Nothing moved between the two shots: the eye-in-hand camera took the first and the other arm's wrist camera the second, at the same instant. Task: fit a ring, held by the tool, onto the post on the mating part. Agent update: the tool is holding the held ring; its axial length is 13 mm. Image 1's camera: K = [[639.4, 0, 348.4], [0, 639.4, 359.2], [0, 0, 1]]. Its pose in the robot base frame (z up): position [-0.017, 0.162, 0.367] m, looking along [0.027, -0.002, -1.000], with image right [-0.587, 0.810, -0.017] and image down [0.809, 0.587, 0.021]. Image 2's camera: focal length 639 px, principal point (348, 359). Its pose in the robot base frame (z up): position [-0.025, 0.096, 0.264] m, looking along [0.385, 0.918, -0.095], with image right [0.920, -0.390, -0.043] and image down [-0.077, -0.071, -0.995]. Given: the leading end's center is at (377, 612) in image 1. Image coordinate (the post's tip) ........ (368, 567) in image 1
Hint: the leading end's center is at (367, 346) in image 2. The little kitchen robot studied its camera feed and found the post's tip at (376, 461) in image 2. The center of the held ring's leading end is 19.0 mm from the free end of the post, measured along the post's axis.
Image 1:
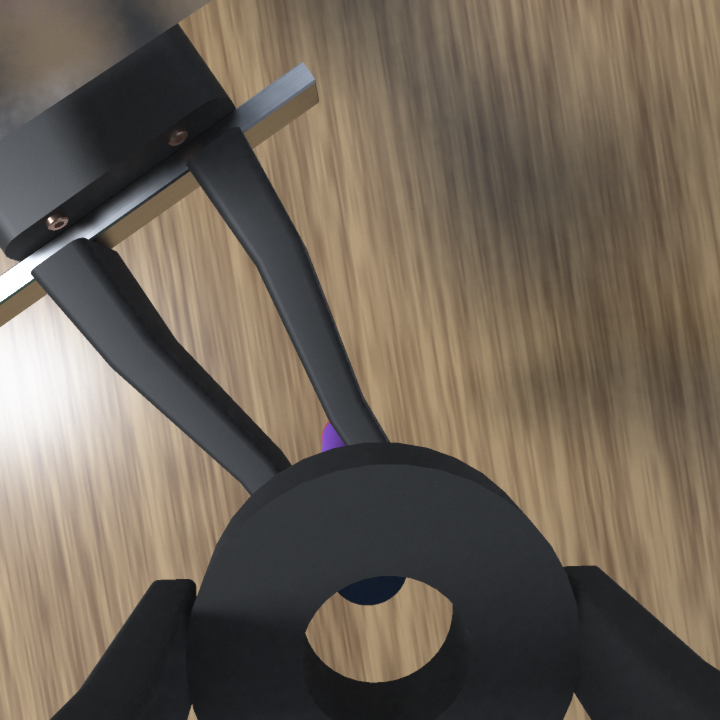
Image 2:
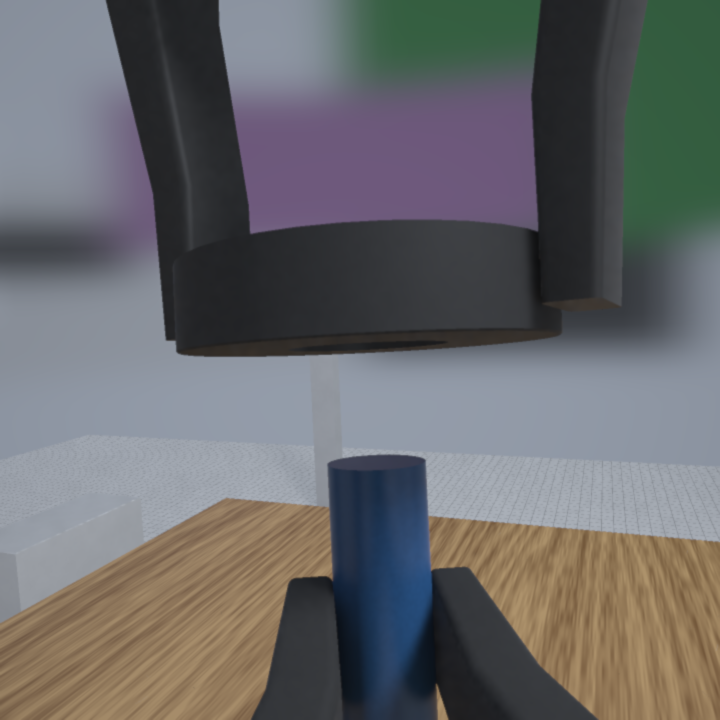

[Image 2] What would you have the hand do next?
It's lined up and straight, so push it straight on.
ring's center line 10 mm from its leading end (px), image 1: (384, 644)
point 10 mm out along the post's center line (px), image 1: (372, 590)
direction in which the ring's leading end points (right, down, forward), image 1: [-0.05, -0.12, 0.99]
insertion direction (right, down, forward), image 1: [-0.04, -0.11, 0.99]
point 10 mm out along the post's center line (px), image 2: (373, 401)
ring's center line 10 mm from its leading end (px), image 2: (364, 285)
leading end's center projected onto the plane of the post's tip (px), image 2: (373, 462)
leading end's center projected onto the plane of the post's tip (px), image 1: (370, 565)

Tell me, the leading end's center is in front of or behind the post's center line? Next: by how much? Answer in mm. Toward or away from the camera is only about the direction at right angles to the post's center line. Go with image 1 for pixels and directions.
0 mm

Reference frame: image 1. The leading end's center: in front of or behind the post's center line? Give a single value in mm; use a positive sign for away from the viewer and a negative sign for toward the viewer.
0
